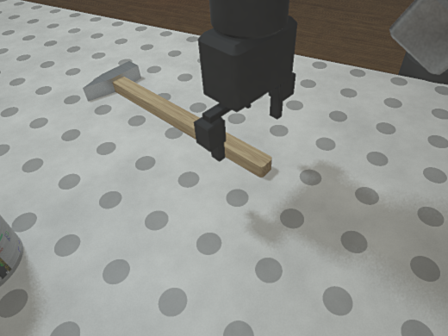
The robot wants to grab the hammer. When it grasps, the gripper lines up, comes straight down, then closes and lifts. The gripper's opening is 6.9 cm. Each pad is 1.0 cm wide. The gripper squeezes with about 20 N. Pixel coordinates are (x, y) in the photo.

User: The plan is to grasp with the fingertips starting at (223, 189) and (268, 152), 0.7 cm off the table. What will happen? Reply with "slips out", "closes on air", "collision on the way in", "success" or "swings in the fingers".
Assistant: swings in the fingers
